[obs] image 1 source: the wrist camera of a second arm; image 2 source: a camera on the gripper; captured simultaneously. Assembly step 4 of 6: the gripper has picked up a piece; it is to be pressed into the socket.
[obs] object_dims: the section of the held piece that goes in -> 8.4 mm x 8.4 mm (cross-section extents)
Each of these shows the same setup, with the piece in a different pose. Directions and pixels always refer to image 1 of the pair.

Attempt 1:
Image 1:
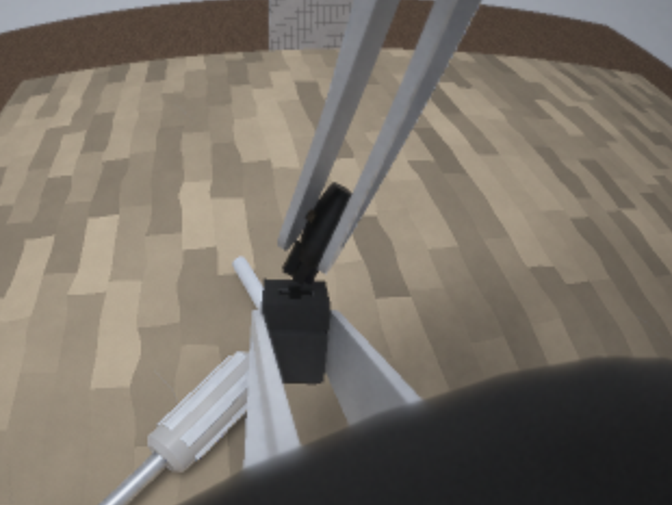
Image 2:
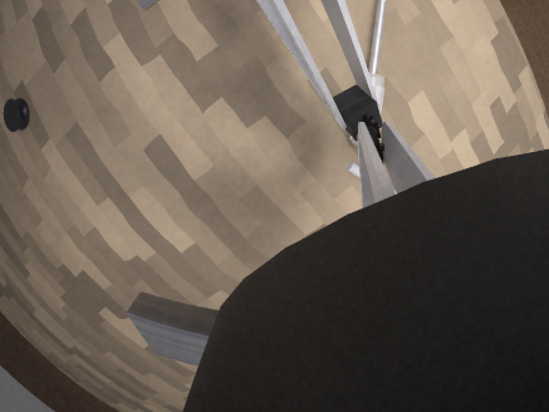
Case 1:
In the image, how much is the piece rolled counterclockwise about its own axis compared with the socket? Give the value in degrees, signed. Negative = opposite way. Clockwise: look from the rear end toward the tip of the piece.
+1
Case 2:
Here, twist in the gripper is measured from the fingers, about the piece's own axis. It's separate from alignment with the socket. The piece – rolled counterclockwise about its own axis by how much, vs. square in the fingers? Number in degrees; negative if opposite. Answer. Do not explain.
+20
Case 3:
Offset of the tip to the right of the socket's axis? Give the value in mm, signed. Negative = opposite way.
0
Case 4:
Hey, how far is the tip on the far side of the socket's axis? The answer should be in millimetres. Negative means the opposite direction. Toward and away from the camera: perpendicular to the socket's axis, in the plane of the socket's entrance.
0
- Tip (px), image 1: (296, 276)
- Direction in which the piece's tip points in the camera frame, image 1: [-0.41, 0.84, 0.36]

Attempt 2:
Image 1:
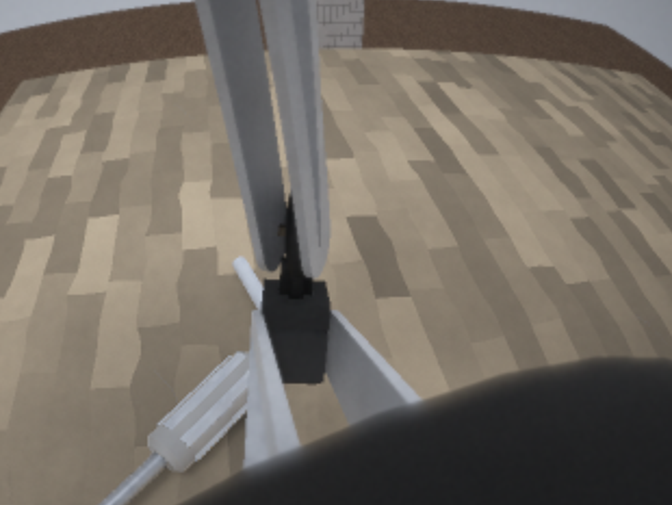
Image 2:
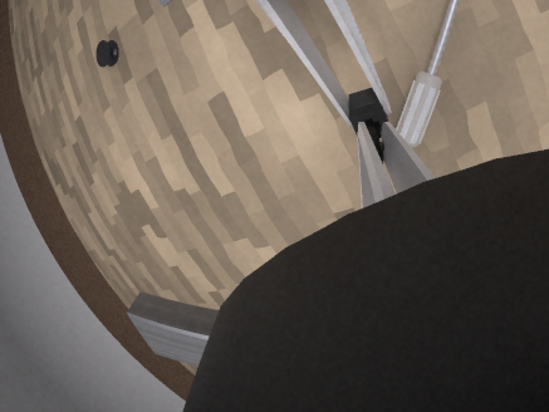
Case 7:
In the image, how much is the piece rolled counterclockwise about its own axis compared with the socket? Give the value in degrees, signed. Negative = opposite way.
0
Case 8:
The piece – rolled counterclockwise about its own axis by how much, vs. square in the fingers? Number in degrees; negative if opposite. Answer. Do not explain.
+21
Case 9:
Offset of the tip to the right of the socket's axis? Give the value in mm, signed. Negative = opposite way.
0
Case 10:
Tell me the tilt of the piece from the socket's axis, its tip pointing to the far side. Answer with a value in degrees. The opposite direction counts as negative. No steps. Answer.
0
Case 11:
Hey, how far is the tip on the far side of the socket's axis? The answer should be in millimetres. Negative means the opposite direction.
0
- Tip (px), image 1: (295, 290)
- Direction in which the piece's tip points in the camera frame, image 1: [0.00, 0.93, 0.36]
